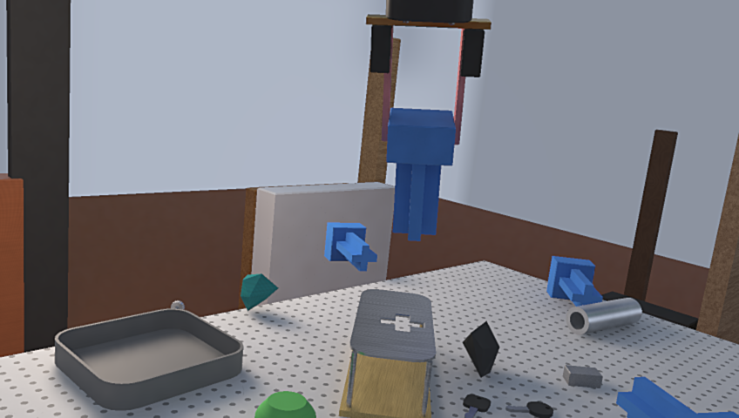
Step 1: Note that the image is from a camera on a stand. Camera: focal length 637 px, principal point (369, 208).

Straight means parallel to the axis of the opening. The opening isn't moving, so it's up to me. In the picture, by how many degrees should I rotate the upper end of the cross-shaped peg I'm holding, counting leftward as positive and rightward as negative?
-3°

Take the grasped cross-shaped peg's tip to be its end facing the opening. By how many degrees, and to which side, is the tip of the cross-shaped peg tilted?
3° to the right

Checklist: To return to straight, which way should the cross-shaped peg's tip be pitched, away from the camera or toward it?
The tip should be pitched 13° toward the camera.

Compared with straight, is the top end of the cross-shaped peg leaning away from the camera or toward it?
Toward
